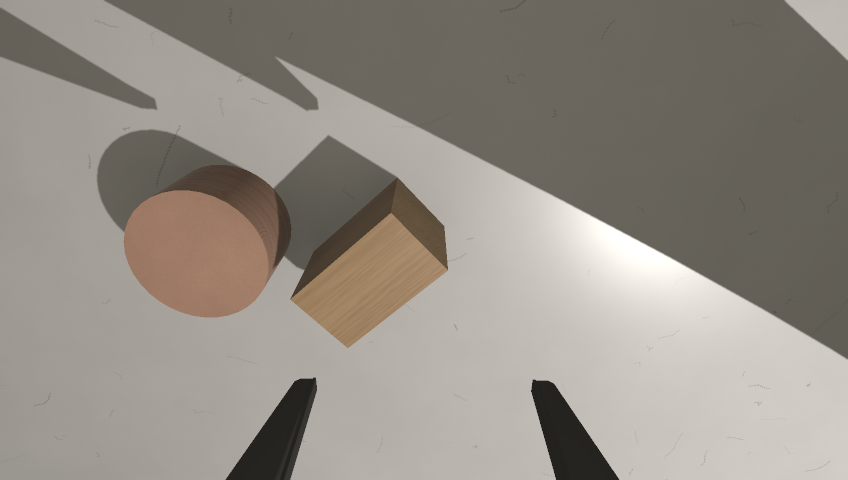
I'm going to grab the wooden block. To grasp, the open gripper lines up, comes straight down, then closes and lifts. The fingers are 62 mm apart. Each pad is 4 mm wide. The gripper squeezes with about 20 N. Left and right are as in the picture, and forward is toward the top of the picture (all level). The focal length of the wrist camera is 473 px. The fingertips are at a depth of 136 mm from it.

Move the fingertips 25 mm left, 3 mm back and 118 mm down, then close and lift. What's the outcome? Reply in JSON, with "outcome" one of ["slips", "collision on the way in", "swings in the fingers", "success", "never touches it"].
{"outcome": "collision on the way in"}

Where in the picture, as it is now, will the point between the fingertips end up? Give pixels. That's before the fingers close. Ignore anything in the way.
(377, 230)

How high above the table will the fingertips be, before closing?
12 mm

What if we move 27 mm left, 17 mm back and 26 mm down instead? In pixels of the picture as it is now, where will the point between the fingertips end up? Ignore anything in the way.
(347, 372)

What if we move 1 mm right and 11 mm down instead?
(428, 359)

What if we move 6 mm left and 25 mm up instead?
(400, 456)

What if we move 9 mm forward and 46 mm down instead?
(424, 279)
